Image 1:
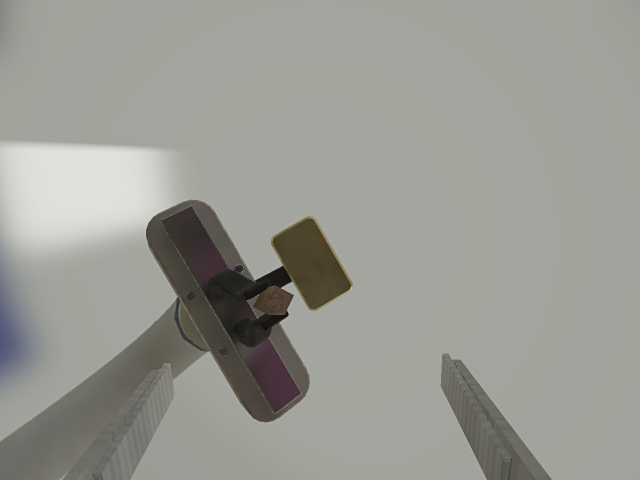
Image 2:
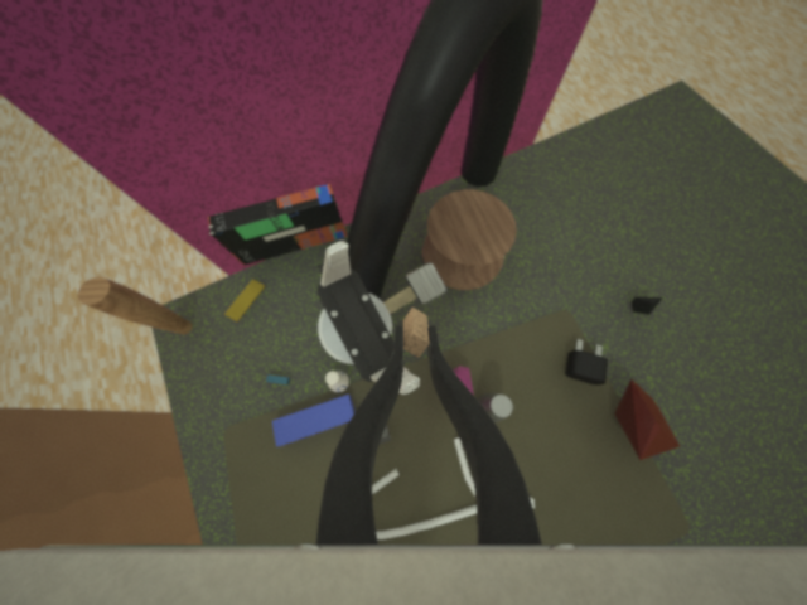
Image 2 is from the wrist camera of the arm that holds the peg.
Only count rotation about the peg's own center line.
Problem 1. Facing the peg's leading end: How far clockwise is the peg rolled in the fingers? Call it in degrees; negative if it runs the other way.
-32
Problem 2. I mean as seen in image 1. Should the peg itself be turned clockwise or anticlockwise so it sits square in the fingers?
Clockwise
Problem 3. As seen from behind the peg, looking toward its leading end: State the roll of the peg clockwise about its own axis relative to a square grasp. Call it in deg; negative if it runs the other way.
32
